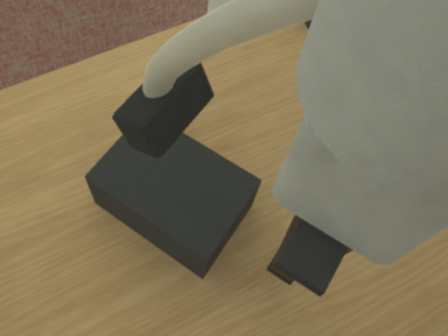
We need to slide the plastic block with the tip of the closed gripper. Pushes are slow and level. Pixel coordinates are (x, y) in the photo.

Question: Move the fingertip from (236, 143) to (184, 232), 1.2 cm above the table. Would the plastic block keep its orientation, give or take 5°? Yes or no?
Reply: No
